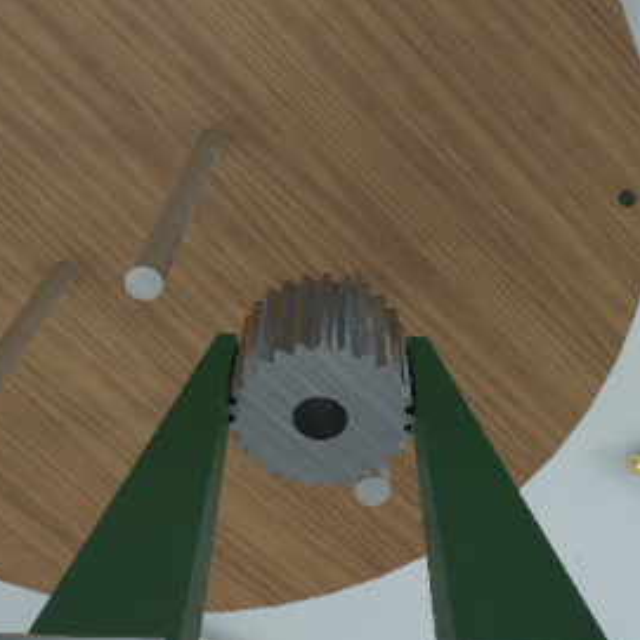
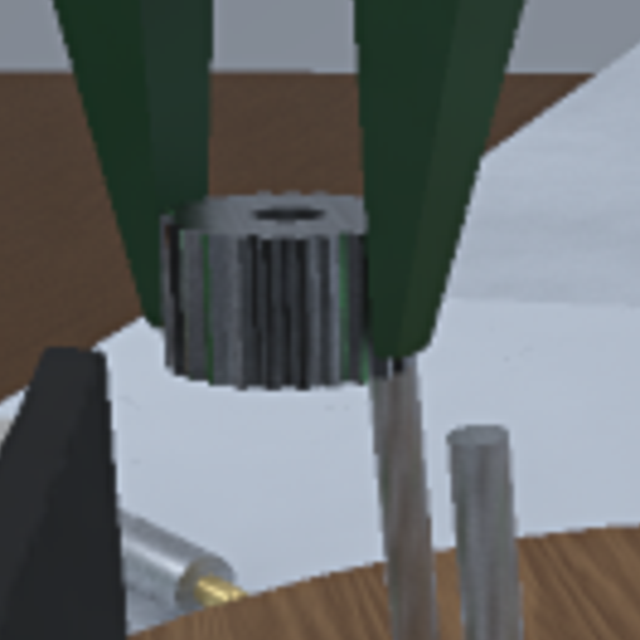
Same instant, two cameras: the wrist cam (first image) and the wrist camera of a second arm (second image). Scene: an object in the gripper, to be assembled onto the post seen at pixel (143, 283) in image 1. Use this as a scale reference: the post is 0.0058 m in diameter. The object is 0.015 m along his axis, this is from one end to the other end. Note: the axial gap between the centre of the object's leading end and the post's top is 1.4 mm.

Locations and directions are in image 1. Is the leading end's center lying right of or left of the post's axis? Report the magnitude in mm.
Right, 28.9 mm
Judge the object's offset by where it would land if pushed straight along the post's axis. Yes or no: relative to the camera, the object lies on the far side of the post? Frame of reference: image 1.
Yes
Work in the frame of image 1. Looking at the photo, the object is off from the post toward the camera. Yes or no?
No
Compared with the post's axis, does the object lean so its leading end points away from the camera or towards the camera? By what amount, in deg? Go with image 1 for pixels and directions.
Towards, 6 degrees
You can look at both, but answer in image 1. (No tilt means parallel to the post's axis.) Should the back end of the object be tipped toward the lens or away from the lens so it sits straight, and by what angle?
Toward the lens, 6°
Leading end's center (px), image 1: (323, 342)
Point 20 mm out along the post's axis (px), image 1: (104, 367)
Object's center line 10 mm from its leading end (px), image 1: (321, 391)
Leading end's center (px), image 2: (292, 360)
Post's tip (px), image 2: (478, 434)
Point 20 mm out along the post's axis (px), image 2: (462, 225)
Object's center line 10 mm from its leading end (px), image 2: (289, 262)
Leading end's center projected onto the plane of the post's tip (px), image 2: (293, 373)
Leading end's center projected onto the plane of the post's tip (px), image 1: (323, 336)
